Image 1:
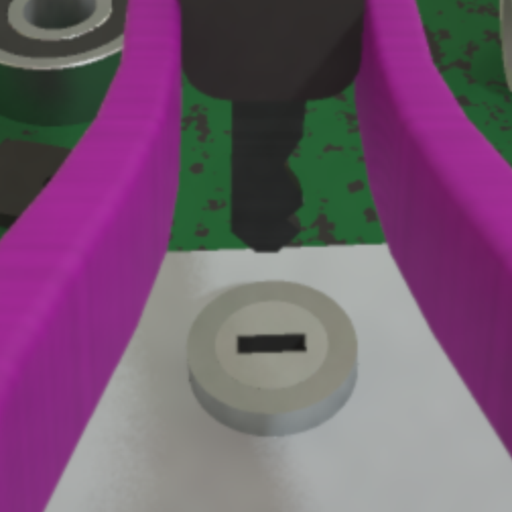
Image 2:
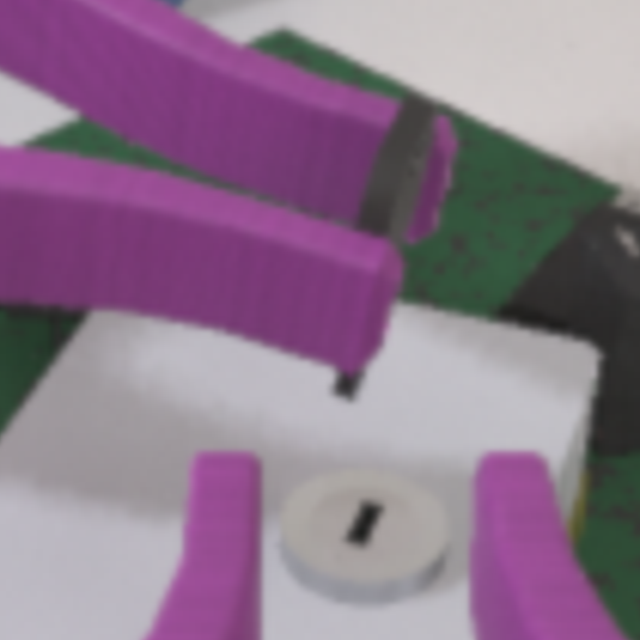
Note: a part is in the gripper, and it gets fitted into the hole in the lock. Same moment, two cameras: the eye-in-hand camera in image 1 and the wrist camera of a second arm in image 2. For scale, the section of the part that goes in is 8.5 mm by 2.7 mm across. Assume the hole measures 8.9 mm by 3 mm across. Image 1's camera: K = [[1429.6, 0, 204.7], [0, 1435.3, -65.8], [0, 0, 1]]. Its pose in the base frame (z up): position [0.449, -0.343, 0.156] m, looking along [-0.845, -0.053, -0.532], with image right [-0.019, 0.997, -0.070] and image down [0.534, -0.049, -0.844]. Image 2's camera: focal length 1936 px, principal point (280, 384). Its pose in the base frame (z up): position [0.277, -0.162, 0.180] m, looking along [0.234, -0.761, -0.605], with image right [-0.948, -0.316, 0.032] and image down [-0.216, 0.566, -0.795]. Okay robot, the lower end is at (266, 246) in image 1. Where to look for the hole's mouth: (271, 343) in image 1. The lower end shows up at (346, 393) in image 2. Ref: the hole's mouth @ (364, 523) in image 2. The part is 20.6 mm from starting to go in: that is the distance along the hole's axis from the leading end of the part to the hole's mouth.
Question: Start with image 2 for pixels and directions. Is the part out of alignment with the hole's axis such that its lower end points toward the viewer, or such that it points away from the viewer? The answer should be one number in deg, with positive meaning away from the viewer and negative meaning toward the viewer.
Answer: +6
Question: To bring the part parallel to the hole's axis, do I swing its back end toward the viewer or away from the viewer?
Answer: away
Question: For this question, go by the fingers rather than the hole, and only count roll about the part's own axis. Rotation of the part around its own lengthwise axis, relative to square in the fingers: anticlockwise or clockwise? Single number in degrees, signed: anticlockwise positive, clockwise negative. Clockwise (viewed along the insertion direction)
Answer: 0
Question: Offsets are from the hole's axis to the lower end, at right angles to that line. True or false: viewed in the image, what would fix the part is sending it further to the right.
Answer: True
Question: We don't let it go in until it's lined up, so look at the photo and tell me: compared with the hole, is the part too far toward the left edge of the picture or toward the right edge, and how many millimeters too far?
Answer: Toward the left edge, 3.4 mm
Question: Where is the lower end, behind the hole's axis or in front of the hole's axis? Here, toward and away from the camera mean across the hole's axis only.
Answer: behind
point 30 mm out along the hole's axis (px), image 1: (260, 166)
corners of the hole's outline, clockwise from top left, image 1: (237, 335), (305, 333), (306, 351), (237, 354)
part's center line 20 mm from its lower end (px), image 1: (269, 100)
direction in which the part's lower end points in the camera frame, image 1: [0.00, 0.91, 0.41]
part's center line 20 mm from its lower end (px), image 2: (374, 270)
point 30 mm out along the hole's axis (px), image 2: (379, 336)
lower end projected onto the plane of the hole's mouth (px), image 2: (338, 518)
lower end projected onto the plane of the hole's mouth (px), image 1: (273, 365)
